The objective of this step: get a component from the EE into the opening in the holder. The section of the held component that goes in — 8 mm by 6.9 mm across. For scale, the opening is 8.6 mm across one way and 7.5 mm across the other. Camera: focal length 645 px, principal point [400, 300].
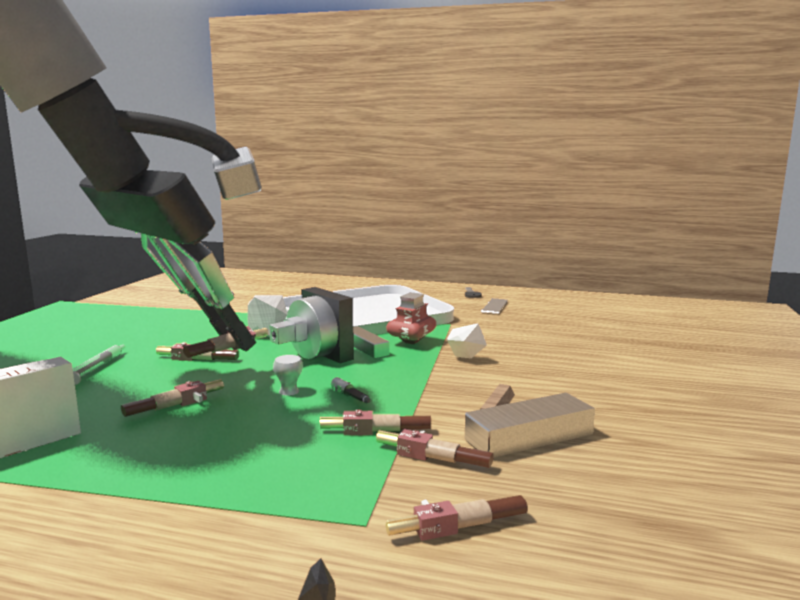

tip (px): [266, 331]
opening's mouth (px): [273, 334]
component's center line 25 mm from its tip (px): [242, 337]
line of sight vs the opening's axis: 61°
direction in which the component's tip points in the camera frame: [0.67, -0.17, 0.72]
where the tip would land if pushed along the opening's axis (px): [271, 330]
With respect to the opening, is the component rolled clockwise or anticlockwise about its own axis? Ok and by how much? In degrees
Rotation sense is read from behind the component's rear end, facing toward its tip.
Can't tell exactly from this view: somewhere between 44° clockwise and 7° anticlockwise. A closer look or another angle would help.
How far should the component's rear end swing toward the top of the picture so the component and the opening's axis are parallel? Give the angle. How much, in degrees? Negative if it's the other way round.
+1
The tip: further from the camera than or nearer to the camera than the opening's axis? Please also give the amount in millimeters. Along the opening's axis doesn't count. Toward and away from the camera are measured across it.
further, 3 mm
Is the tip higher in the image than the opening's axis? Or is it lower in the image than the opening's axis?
higher
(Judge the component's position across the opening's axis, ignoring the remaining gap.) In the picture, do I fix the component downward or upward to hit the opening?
Fix it downward in the picture.
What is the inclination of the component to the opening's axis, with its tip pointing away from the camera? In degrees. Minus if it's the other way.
+5
